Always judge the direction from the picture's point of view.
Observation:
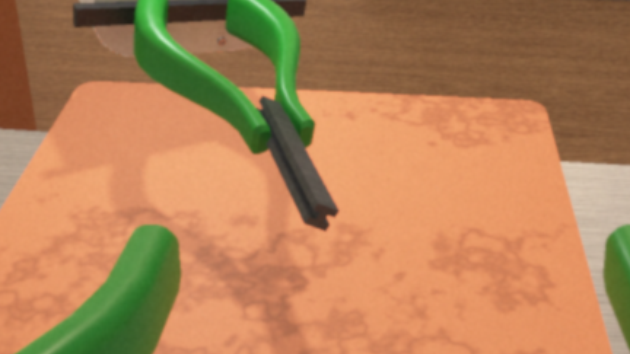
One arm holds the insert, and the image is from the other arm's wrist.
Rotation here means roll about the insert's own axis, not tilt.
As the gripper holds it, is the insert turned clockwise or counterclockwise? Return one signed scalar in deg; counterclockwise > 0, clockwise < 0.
-26
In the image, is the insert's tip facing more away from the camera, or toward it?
toward
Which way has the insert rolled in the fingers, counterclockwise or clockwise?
clockwise
